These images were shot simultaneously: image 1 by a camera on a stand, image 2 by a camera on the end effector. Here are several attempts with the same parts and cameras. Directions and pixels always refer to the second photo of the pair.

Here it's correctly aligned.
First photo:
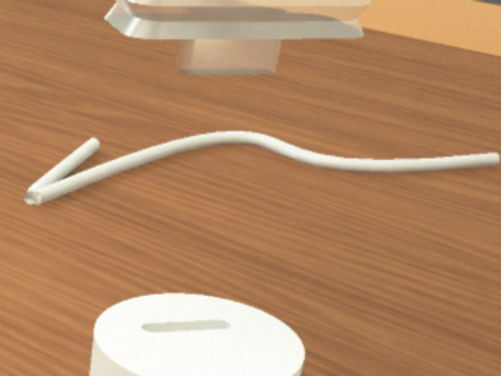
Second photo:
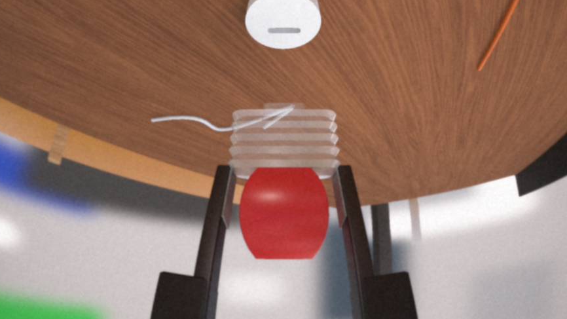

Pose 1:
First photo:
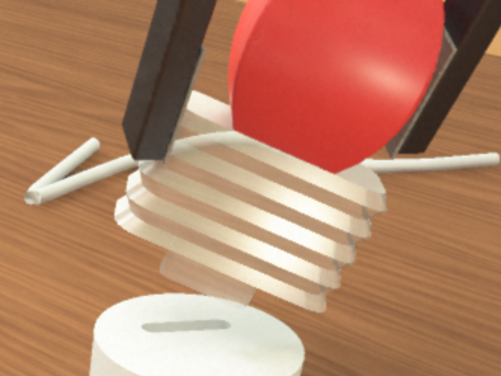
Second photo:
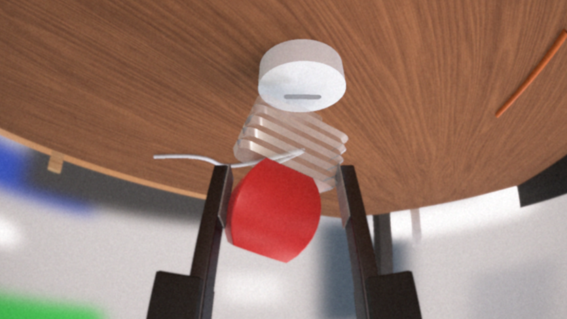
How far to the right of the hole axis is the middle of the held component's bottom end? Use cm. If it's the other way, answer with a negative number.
0.08

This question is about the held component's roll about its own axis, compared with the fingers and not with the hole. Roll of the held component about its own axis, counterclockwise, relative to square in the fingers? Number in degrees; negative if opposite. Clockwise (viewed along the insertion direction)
-21

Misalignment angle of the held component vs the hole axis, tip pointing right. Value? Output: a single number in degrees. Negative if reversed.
18

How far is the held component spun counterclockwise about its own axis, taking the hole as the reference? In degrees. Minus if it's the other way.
-20
